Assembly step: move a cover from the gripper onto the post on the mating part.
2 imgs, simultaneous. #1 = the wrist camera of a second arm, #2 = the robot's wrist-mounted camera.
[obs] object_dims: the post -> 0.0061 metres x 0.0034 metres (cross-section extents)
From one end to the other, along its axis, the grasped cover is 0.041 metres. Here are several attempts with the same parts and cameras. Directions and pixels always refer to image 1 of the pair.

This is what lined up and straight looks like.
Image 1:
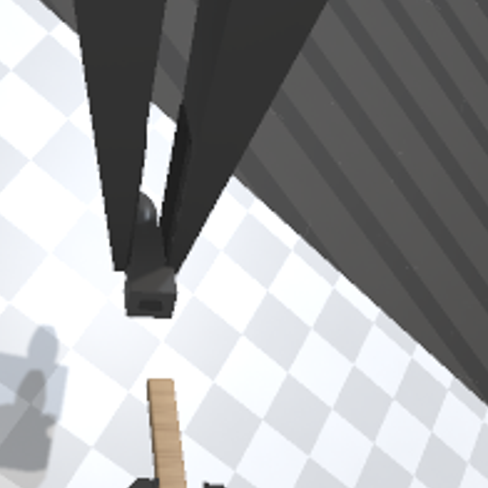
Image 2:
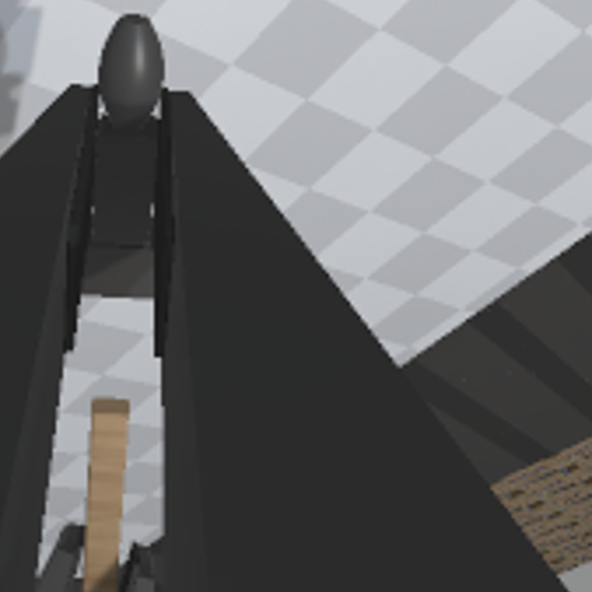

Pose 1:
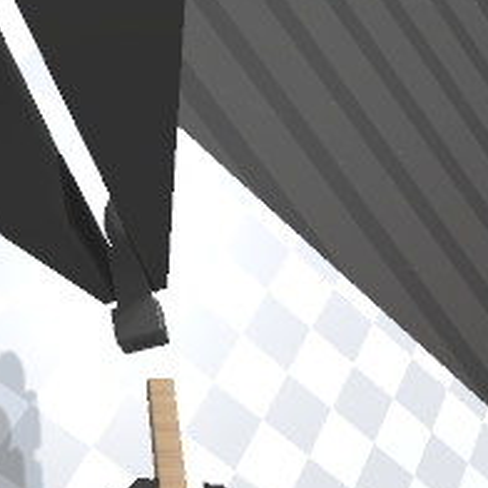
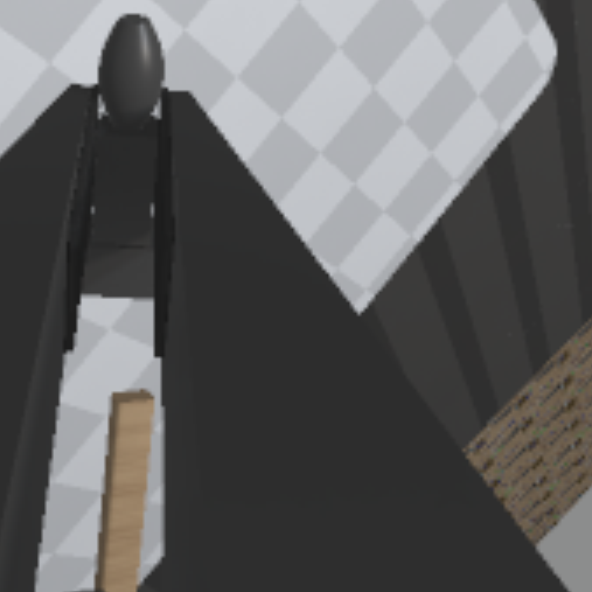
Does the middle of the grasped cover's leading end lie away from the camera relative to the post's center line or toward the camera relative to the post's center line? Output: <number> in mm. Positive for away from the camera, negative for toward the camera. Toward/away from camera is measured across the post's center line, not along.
4.3
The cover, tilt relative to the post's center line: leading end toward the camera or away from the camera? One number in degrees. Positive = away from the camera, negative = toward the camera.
17
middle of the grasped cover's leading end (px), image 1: (143, 343)

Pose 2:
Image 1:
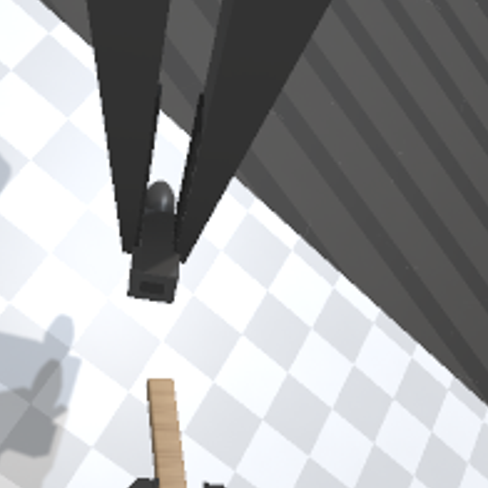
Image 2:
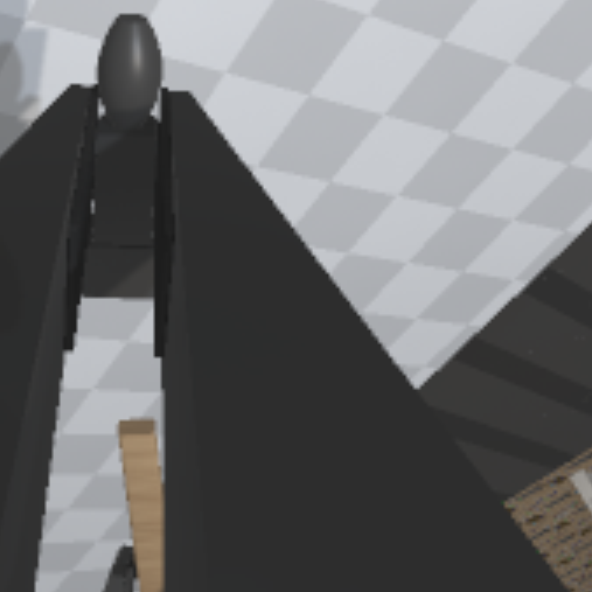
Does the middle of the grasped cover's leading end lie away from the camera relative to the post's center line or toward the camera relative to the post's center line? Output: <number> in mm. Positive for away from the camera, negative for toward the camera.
-1.1
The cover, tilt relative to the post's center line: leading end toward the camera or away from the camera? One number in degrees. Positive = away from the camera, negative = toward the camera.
-2
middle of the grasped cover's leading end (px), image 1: (152, 288)
